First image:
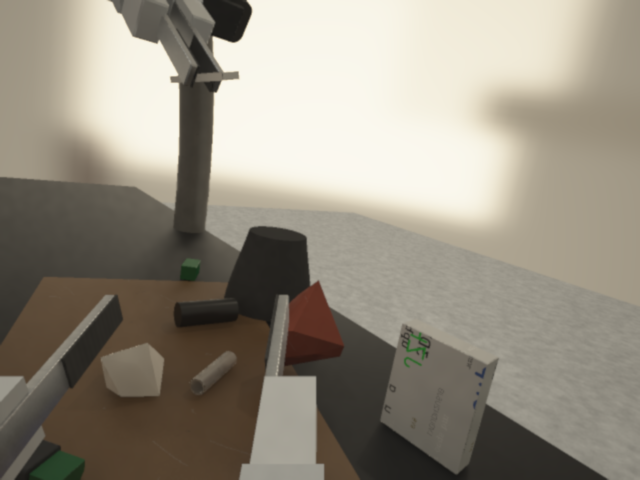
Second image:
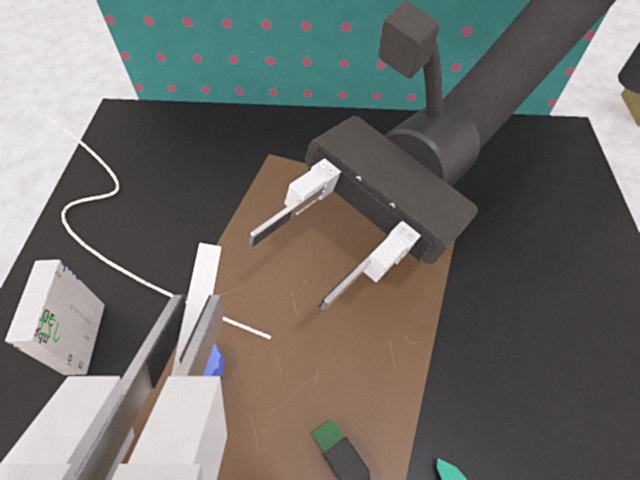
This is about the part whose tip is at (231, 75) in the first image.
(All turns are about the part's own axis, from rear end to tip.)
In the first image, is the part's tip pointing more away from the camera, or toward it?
Toward
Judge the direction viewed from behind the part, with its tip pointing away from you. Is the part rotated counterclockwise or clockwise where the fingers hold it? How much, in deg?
17° clockwise
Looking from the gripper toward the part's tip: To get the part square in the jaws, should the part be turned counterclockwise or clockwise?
Counterclockwise
